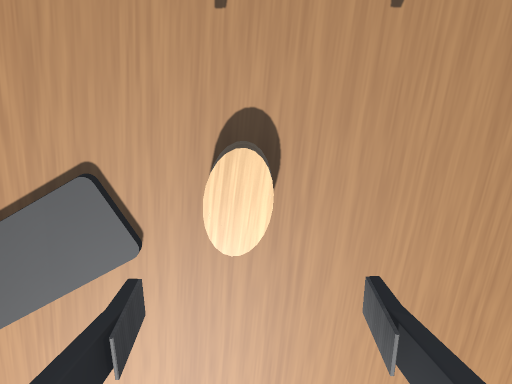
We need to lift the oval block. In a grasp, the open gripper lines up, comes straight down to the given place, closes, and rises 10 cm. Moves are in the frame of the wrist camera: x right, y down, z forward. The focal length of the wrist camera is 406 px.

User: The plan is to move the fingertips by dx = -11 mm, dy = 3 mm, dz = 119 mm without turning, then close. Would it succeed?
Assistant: No.

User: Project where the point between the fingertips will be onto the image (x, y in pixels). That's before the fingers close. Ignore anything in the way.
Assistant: [239, 256]

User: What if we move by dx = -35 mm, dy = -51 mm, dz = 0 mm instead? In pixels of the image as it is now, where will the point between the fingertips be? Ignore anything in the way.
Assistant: [169, 171]
